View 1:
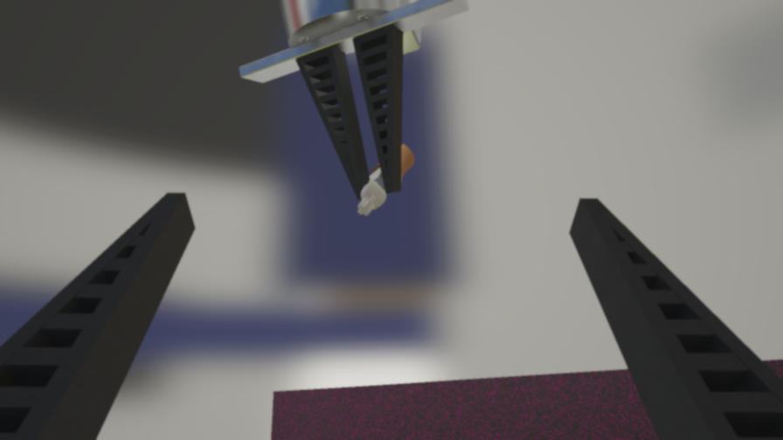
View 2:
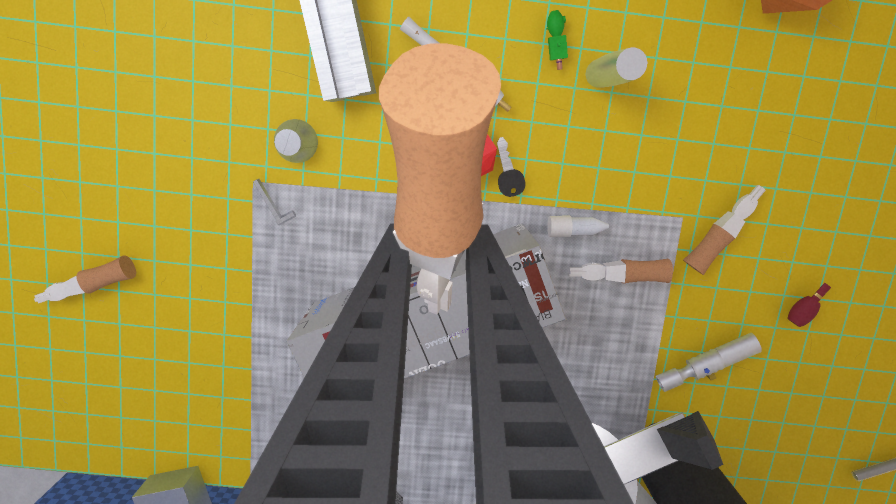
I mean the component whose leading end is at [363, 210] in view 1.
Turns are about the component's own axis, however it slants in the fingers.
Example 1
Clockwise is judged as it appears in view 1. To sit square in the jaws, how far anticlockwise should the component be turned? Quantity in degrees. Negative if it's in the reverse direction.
-24
